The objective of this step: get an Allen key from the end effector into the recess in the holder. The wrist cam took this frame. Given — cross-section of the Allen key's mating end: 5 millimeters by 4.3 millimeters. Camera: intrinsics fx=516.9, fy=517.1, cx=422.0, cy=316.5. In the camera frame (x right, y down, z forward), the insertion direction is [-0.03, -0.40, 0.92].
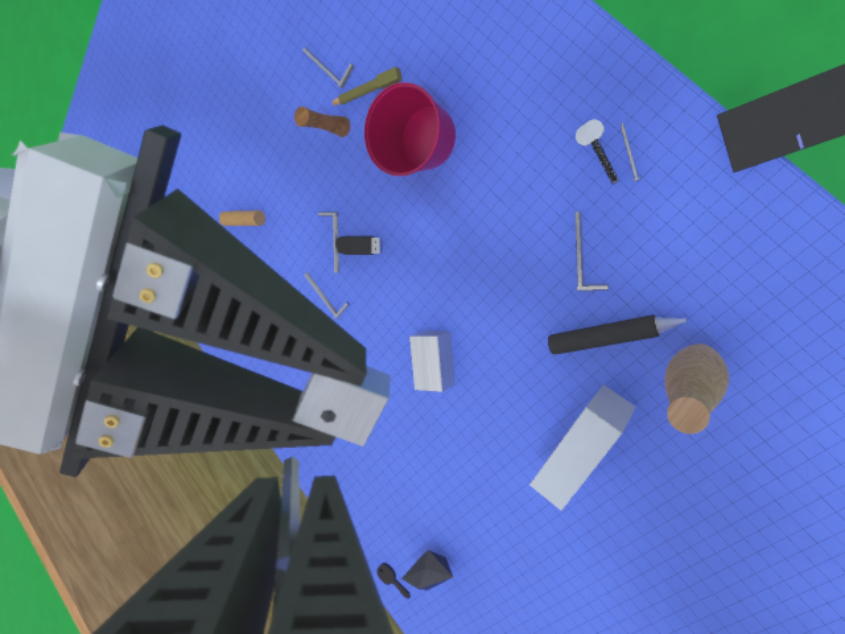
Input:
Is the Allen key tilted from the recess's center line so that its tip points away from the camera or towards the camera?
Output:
away

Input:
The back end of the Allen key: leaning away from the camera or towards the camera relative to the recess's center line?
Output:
towards

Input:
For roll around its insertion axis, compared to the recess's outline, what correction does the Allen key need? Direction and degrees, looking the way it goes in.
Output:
Clockwise 16°

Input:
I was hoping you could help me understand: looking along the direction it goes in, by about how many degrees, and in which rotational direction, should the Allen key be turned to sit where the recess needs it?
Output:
16° clockwise

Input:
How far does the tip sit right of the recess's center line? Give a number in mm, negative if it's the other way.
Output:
-7.2

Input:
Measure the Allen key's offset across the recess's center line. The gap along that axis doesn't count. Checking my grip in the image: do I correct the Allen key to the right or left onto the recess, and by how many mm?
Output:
Right, 7.2 mm

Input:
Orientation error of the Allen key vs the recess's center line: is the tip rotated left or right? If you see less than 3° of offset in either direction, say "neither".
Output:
left

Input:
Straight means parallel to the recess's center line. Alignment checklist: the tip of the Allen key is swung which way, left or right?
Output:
left

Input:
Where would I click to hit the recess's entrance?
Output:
(328, 416)

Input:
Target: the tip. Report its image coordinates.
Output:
(291, 464)

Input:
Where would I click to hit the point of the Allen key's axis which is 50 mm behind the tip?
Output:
(288, 559)

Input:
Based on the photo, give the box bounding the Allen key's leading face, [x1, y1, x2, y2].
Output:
[283, 456, 299, 471]

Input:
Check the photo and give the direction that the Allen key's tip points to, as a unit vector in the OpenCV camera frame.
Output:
[-0.23, -0.11, 0.97]

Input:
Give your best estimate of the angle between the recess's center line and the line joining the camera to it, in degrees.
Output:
35°

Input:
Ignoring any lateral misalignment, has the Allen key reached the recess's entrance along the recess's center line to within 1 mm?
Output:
no

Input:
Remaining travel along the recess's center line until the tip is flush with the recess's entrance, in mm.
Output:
25.0 mm

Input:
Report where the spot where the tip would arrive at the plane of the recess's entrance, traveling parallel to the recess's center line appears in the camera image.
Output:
(306, 414)

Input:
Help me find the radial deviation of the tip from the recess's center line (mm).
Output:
7.3 mm
